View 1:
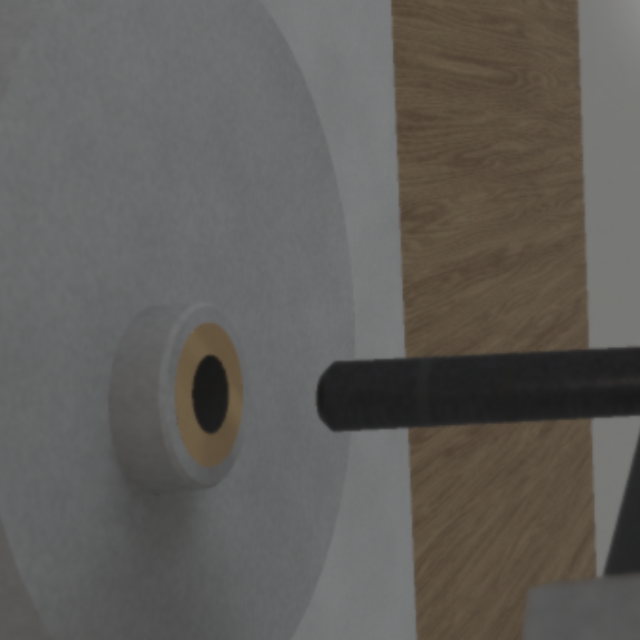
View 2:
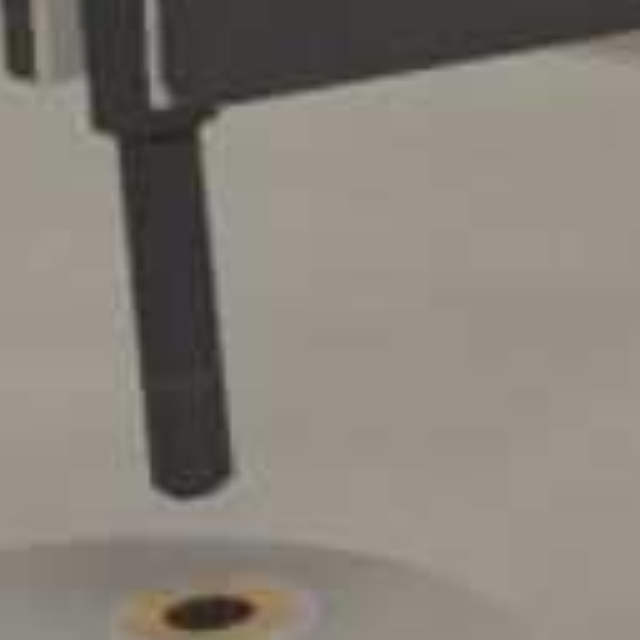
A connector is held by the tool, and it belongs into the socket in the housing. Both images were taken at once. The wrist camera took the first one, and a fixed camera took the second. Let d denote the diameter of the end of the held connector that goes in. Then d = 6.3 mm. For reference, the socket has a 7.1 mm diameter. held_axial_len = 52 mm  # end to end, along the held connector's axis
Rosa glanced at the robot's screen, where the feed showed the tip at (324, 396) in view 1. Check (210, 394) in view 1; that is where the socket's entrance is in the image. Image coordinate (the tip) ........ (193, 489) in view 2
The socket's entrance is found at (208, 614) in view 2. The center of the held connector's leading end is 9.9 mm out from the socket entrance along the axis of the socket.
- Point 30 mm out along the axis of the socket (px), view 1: (544, 363)
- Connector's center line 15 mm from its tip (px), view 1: (492, 388)
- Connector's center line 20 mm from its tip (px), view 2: (168, 243)
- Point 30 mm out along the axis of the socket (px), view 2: (188, 248)
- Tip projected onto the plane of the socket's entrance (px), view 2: (200, 609)
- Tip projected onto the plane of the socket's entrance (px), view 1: (213, 407)

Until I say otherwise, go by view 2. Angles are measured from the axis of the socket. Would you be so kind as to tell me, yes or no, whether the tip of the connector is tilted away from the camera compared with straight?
No

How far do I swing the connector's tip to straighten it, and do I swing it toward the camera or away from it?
2°, away from the camera

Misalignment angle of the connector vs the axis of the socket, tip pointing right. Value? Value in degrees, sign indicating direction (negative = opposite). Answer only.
+2

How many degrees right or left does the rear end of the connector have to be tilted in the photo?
2° right.

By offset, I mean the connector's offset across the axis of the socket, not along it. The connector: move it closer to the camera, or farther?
Closer

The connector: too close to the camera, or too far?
Too far

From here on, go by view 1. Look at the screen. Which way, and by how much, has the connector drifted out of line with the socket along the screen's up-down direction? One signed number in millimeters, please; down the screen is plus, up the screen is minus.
+1.2 mm

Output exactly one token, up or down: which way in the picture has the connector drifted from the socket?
down
